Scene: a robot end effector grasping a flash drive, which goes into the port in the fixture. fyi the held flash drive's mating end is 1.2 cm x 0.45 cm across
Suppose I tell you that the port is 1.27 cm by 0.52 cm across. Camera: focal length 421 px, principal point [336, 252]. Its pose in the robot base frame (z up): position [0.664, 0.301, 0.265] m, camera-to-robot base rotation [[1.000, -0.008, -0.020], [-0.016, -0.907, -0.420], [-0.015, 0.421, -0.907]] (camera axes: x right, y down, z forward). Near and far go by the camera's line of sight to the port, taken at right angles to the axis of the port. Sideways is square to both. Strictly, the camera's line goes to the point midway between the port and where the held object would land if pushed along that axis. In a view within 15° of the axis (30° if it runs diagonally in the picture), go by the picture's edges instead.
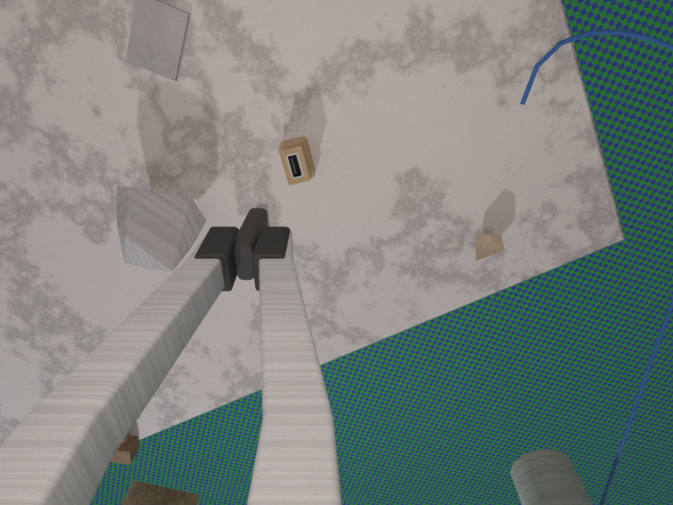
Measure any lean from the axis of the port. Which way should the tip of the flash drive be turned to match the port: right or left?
Right

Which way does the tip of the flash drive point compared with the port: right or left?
Left

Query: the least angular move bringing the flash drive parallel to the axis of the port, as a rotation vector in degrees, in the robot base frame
[-1, -1, 0]

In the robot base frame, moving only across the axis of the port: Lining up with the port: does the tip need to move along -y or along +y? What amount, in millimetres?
+y, 6 mm

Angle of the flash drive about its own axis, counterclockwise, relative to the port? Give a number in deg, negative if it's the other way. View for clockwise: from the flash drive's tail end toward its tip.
-13

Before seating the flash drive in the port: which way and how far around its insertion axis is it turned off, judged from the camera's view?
clockwise 13°

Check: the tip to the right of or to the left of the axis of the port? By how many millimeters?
Left, 3 mm

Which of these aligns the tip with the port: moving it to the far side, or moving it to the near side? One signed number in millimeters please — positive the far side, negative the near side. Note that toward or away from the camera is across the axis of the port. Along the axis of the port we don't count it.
-8

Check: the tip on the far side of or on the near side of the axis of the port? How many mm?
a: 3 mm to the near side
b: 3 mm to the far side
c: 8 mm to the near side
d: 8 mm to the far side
d

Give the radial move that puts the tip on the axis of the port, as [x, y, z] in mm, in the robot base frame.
[6.6, 5.6, 0.0]

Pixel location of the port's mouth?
[294, 166]

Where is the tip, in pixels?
[263, 216]

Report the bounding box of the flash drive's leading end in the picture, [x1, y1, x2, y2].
[257, 203, 269, 229]

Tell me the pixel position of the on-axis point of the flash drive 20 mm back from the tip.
[256, 235]

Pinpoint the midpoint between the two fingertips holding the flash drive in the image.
[251, 243]

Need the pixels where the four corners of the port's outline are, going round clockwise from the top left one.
[287, 156], [296, 154], [302, 175], [293, 177]

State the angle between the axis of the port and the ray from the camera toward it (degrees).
15°

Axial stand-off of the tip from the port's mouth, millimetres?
Can't tell exactly when looking along the axis: roughly 56 to 82 mm. A look from the side would help.

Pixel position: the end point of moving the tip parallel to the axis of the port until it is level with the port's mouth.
[284, 175]
